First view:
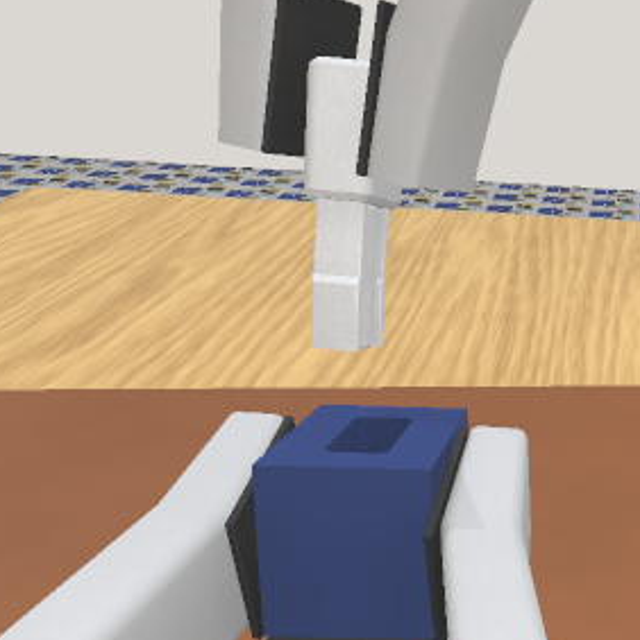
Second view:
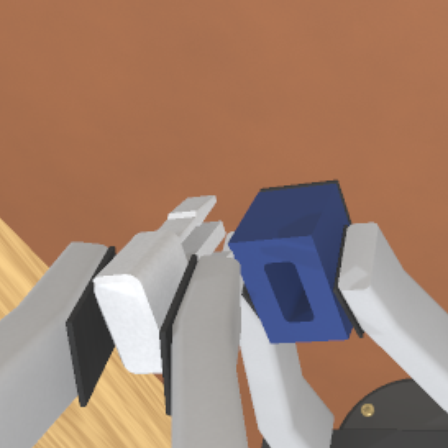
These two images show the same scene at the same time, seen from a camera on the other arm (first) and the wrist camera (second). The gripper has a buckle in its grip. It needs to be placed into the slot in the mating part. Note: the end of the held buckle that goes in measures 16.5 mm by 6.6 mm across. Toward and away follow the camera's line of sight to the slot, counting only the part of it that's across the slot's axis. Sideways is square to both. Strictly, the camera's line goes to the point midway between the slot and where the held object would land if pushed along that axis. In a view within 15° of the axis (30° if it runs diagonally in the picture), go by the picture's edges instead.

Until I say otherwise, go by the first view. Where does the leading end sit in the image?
(347, 347)

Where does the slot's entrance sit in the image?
(370, 434)

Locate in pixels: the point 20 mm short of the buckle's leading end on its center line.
(353, 210)

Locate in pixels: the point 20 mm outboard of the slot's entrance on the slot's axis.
(364, 280)

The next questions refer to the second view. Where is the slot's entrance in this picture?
(289, 293)

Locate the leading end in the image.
(210, 228)

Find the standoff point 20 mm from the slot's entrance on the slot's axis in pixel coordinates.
(262, 350)

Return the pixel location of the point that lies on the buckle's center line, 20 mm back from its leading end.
(173, 273)

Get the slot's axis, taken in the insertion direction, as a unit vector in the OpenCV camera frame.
[0.21, -0.62, 0.76]

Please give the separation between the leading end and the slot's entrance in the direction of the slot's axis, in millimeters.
7

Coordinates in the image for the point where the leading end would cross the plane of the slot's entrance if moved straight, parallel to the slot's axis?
(221, 210)

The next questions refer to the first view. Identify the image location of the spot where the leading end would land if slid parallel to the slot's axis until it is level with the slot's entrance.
(349, 391)

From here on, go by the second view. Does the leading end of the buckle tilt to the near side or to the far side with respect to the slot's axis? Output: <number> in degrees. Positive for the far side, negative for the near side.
8

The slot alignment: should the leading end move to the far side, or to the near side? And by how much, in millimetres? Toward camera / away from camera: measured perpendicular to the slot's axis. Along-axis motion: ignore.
12 mm to the far side

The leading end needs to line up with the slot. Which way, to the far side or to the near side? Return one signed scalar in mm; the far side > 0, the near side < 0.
12

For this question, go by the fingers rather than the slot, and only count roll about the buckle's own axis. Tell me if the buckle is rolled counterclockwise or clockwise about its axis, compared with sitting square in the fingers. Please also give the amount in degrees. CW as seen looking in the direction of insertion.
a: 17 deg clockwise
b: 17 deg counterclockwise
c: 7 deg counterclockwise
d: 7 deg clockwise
b

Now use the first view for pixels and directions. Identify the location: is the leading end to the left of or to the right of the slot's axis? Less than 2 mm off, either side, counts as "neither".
left

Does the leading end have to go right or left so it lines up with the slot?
right
